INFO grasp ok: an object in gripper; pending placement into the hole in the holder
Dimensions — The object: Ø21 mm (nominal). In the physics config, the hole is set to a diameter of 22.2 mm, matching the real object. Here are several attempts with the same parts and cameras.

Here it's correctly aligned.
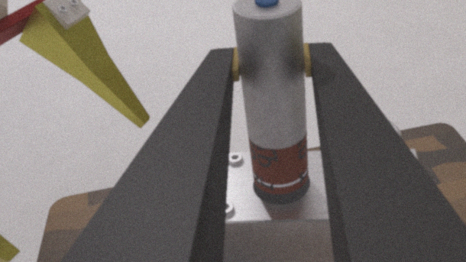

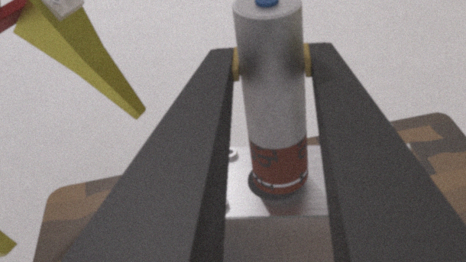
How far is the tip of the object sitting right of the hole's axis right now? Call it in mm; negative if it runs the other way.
2
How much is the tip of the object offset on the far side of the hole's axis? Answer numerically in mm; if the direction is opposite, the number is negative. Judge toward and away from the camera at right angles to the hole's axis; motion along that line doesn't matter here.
-2
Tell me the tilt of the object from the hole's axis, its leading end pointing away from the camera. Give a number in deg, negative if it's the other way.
-2.0
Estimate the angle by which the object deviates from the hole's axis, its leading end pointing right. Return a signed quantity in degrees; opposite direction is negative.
-0.2
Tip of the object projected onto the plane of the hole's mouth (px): (281, 180)

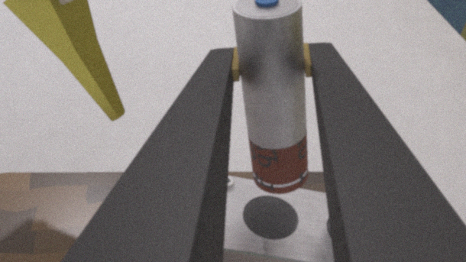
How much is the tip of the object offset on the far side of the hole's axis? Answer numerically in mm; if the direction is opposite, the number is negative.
5
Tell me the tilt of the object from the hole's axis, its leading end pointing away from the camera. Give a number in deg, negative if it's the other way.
3.8
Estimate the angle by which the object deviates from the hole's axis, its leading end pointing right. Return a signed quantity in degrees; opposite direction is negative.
15.1
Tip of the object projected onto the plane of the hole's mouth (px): (271, 206)
